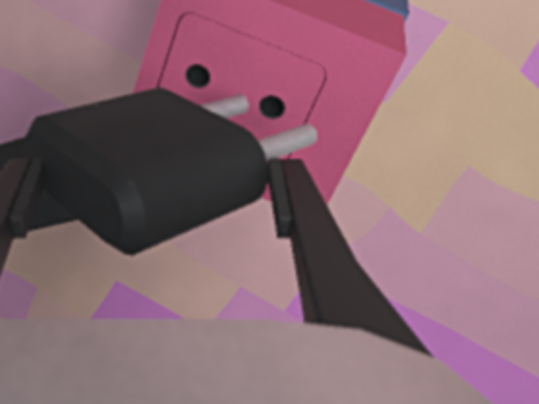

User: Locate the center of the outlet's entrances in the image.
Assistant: [234, 91]
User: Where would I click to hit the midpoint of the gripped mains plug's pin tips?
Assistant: [274, 117]
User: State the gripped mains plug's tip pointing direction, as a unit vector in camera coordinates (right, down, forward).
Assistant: [0.75, -0.19, 0.63]
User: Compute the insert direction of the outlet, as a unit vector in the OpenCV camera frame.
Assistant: [0.26, -0.40, 0.88]
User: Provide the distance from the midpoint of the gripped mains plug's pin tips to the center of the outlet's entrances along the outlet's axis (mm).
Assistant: 14.6 mm
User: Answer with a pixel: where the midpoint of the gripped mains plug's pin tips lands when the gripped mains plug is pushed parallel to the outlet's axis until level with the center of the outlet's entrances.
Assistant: [284, 89]
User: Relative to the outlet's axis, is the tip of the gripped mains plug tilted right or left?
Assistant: Right
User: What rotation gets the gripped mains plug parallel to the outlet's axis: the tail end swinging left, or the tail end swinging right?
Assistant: Right
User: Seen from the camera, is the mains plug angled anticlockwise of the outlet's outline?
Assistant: Yes
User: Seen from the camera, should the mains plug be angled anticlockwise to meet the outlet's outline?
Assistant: No
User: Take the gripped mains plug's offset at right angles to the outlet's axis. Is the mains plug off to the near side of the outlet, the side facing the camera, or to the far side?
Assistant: near
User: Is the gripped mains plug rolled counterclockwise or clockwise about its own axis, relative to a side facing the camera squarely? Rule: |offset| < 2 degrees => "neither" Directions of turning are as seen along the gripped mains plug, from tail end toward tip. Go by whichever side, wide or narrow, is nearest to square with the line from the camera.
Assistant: Clockwise
